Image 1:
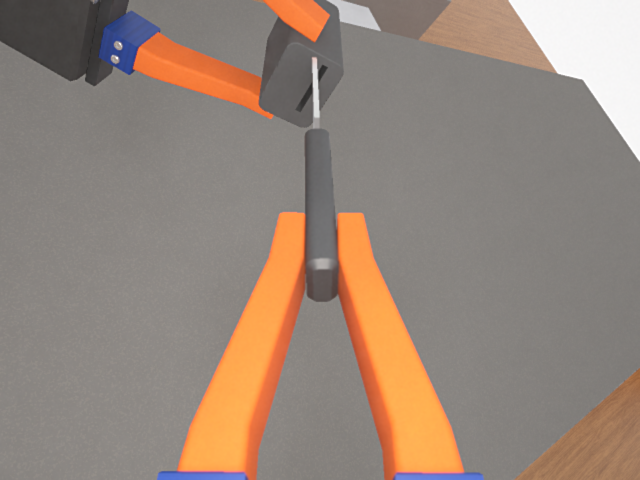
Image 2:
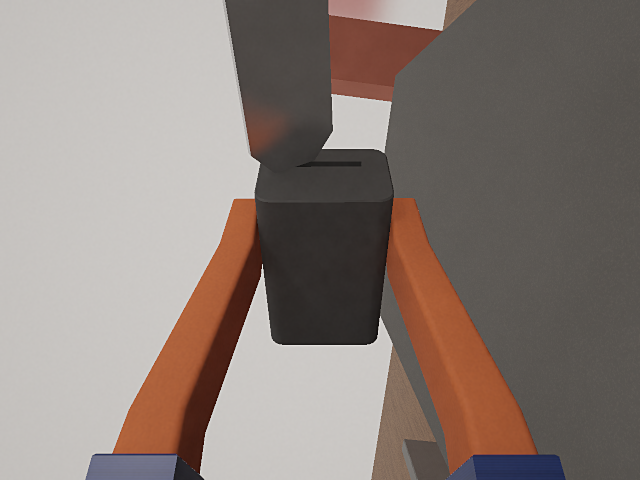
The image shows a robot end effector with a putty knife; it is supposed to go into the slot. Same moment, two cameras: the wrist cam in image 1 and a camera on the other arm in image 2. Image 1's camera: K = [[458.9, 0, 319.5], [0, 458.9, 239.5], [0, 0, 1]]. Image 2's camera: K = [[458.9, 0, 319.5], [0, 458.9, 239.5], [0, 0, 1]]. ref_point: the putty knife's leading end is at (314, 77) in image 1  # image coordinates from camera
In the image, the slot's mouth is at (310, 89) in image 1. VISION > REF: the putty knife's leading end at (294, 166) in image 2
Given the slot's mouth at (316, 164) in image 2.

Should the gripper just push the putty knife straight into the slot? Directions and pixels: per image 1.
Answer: Not yet. Tilt the putty knife's rear end 2° away from the camera, pivoting on its tip. Roll it 29° clockwise, as seen from its rear end. Move the putty knife 1.5 mm left and 6.6 mm away from the camera. Then guide it straight in.
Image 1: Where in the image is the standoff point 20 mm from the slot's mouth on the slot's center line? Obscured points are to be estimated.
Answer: (310, 114)
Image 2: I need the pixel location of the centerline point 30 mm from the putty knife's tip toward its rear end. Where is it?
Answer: (284, 63)
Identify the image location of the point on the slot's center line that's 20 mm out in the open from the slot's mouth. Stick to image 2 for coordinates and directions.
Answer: (315, 100)
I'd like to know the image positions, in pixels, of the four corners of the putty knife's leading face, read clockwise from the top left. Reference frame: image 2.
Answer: (273, 171), (313, 159), (314, 160), (275, 173)
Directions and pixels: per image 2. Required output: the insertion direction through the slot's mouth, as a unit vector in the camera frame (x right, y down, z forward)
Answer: [0.01, 0.77, 0.64]
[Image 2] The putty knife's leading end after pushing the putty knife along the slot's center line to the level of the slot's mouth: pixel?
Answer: (294, 167)
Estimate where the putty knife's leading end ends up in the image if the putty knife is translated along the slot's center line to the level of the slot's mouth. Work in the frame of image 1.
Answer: (314, 76)
